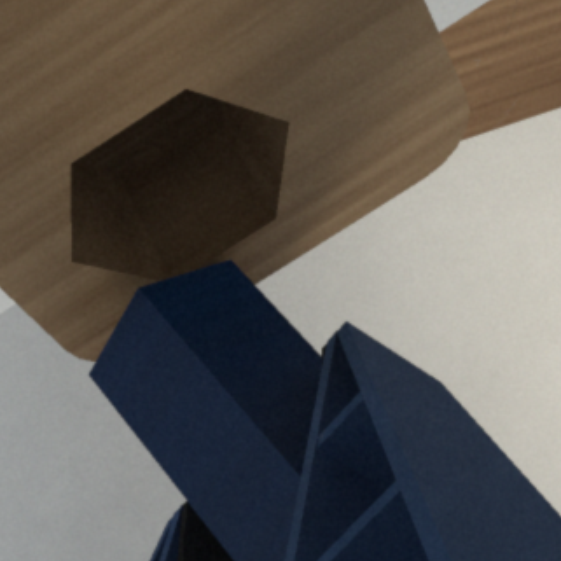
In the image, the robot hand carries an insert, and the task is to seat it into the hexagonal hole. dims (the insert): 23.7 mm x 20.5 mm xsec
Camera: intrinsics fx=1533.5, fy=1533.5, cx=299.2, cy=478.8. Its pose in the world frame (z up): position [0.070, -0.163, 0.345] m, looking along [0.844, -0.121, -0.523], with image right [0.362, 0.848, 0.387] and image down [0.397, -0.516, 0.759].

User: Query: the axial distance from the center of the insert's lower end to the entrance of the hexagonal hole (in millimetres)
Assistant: 3.8 mm
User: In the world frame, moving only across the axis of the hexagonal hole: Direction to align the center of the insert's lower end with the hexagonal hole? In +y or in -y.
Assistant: +y
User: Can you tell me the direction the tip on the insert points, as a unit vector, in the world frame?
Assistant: [0.01, -0.20, -0.98]
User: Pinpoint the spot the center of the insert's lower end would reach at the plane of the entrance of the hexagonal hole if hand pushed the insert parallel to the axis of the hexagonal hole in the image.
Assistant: (168, 320)
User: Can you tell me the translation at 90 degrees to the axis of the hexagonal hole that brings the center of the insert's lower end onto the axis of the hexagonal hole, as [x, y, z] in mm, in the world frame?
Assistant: [-17.0, 10.1, 0.0]
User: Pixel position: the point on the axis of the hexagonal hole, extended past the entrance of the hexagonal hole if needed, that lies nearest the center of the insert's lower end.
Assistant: (191, 217)
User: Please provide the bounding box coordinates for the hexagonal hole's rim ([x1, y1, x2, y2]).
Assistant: [70, 93, 287, 281]
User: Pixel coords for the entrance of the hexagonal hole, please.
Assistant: (179, 192)
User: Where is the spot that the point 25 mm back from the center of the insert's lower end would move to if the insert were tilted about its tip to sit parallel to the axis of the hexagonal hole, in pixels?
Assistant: (261, 511)
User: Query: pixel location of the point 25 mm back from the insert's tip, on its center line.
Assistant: (298, 482)
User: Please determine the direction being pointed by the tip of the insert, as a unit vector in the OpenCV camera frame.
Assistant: [-0.54, -0.64, 0.55]
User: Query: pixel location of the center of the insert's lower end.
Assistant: (180, 344)
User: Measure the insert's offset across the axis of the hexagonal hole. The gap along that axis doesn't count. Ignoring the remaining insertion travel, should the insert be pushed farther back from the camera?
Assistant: No.
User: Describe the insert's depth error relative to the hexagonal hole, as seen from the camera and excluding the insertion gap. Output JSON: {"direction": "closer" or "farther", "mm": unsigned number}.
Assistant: {"direction": "farther", "mm": 18.3}
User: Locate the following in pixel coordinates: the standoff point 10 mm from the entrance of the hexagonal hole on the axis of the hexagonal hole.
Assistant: (212, 257)
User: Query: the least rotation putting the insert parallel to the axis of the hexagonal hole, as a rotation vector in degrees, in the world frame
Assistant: [12, 1, 0]
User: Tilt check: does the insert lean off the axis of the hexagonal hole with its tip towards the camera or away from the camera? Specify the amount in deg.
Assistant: Away, 2°
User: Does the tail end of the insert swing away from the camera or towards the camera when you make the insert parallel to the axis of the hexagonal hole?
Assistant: Away
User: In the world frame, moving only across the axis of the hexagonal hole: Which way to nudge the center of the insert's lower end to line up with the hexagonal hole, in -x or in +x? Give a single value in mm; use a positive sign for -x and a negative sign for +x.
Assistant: 17.0
